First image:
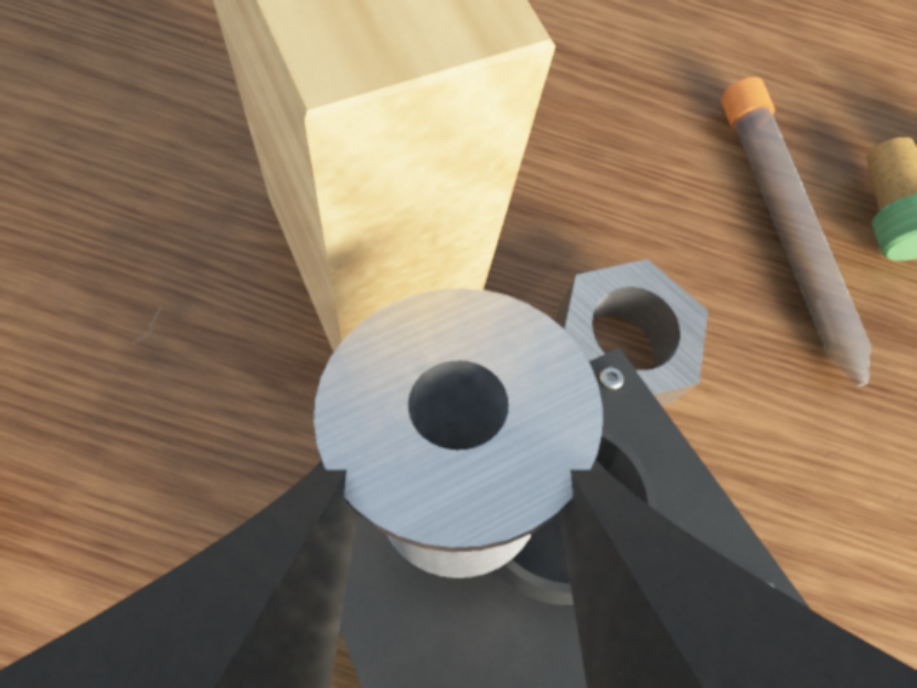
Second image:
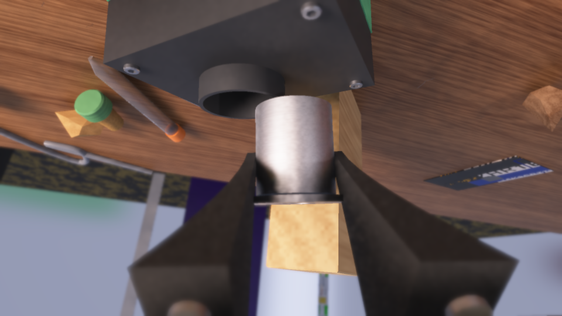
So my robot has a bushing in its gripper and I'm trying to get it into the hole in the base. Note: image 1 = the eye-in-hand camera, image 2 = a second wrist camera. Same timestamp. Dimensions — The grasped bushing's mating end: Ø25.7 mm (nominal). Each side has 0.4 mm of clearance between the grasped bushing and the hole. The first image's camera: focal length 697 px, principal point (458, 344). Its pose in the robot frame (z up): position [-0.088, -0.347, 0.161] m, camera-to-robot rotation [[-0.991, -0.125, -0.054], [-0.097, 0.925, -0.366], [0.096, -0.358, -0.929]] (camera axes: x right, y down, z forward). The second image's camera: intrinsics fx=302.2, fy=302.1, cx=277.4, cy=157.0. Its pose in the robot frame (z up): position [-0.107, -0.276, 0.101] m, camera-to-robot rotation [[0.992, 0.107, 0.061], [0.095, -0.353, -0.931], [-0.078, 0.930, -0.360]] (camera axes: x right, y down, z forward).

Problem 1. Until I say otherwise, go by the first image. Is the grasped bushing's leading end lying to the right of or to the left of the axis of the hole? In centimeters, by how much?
1.69 cm left
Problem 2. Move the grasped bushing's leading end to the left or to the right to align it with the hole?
right
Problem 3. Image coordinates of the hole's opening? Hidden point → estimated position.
(565, 499)
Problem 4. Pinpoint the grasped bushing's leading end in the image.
(458, 495)
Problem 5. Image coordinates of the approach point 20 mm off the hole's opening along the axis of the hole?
(584, 448)
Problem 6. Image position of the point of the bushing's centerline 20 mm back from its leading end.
(458, 443)
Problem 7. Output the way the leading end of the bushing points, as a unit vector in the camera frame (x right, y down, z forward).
[0.00, 0.53, 0.85]
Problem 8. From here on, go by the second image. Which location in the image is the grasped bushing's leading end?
(293, 109)
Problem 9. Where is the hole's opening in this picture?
(242, 106)
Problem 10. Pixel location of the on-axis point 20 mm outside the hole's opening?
(242, 164)
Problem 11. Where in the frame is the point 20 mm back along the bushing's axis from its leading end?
(295, 167)
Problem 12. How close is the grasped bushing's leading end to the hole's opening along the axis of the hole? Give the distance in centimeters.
0.15 cm
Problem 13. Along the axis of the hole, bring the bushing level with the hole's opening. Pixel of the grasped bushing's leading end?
(293, 105)
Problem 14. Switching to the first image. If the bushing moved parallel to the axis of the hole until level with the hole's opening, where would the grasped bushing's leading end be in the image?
(458, 498)
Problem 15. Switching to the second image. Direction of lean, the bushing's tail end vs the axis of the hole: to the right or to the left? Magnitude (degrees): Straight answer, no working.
0.0 degrees
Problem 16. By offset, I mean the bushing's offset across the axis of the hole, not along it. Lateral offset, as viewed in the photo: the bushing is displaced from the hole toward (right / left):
Right
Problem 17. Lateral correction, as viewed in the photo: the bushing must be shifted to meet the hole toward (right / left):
Left
